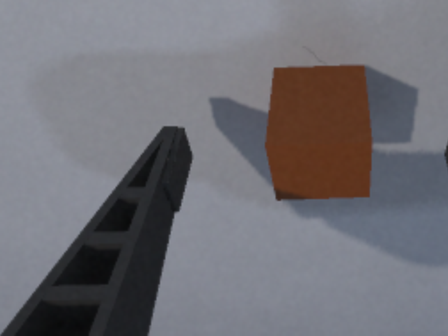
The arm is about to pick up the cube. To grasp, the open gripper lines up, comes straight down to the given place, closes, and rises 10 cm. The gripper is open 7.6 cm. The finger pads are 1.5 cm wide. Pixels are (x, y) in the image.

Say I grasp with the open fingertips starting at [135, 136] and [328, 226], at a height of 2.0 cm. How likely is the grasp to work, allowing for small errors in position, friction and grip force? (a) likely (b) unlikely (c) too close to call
b
